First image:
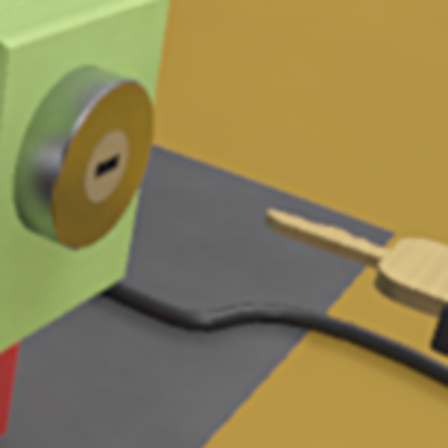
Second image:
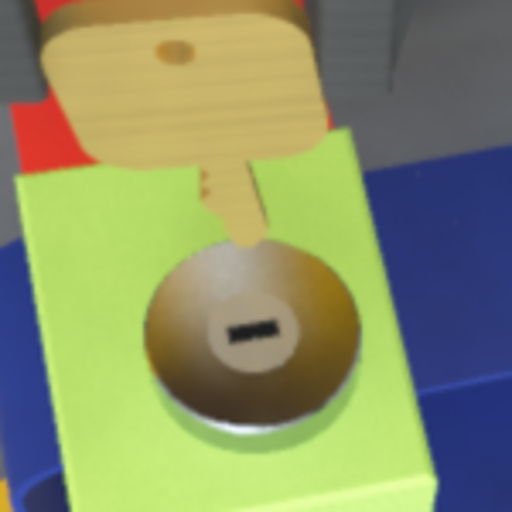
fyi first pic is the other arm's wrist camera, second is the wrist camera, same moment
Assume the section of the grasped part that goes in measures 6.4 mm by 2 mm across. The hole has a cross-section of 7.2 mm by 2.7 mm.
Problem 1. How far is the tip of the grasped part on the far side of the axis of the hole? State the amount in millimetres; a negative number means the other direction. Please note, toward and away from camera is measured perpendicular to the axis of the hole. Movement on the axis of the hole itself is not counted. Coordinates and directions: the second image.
-3

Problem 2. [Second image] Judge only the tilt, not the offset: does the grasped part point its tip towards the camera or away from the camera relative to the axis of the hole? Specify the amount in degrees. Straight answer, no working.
1 degree away

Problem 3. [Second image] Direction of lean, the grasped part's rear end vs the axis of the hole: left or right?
left

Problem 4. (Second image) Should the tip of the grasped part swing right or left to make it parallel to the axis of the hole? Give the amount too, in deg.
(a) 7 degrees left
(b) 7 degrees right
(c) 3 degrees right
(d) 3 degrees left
a

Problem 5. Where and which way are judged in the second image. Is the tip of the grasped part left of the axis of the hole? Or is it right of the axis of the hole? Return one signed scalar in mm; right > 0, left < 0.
0
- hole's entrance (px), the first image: (106, 166)
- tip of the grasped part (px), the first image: (267, 216)
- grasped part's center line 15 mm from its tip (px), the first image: (356, 248)
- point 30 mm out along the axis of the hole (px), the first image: (263, 231)
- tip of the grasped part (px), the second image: (245, 240)
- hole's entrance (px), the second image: (253, 331)
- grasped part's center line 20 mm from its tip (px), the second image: (215, 153)
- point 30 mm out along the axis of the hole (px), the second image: (243, 221)
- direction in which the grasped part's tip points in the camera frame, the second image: [-0.01, 0.32, 0.95]
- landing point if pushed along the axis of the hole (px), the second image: (255, 348)
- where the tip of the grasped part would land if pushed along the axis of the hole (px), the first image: (109, 151)

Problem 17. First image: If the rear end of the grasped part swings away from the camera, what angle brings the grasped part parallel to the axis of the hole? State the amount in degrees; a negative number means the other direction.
-6

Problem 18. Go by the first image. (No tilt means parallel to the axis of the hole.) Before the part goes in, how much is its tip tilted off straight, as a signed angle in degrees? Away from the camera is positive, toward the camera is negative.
-6°

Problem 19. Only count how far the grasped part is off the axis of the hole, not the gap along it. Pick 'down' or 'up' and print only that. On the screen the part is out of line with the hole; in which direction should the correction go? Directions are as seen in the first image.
down
